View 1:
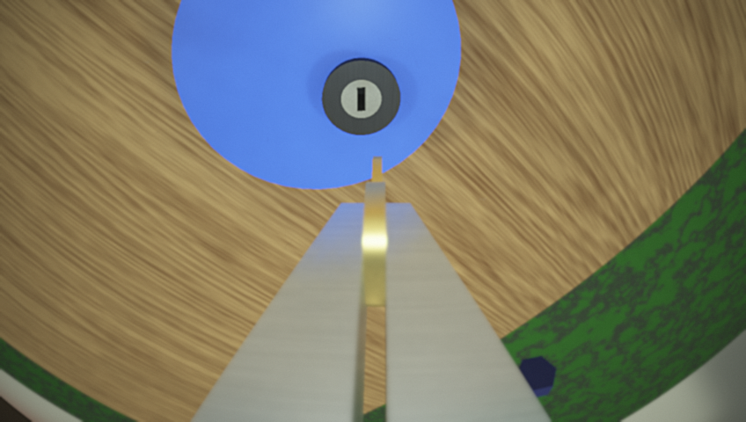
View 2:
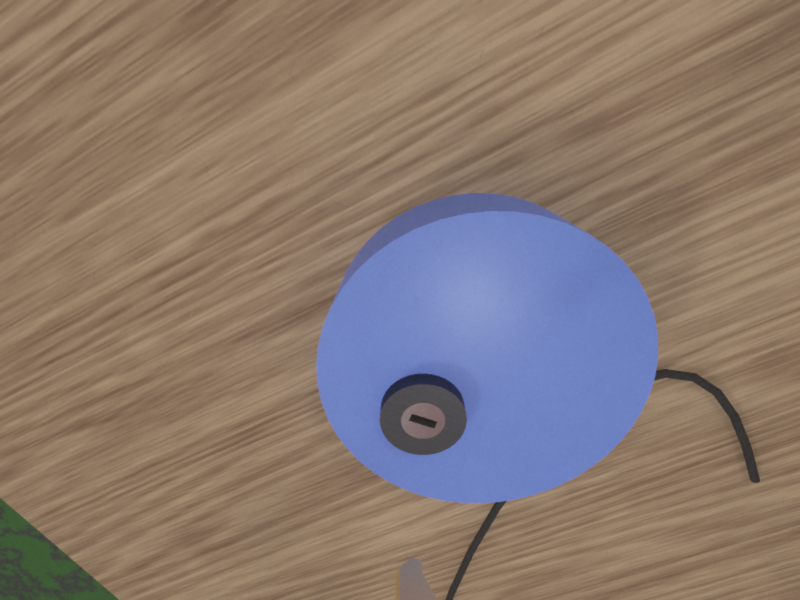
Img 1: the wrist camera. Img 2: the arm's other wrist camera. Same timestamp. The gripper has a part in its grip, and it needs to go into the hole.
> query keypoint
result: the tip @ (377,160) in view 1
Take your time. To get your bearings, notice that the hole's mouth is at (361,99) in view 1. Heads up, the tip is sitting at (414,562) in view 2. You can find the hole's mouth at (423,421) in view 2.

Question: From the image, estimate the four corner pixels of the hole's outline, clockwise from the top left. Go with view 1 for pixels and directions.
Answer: (356,87), (365,87), (365,110), (357,111)
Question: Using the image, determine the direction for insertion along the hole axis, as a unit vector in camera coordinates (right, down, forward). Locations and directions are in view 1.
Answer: [-0.06, -0.56, 0.83]
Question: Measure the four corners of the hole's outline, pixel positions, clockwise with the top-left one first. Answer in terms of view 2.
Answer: (411,413), (437,421), (434,428), (408,420)
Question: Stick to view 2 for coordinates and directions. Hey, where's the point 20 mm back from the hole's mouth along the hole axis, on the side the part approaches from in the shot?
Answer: (425,469)
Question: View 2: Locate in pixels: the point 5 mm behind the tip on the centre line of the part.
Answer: (415,584)
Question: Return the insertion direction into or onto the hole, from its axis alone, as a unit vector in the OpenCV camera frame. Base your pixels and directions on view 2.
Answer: [0.02, -0.38, 0.92]
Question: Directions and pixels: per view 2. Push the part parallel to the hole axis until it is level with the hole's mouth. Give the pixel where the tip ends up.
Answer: (413,427)
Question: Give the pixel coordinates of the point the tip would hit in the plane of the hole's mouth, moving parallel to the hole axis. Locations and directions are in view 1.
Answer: (370,104)
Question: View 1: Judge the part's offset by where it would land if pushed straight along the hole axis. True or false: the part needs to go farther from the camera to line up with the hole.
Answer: False
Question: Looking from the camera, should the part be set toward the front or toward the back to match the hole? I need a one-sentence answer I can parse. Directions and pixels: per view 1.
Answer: It should be set toward the front.
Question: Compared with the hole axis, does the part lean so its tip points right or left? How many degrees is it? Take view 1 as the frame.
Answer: 4 degrees right
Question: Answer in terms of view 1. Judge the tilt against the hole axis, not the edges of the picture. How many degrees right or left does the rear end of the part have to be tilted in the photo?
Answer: 4° right.
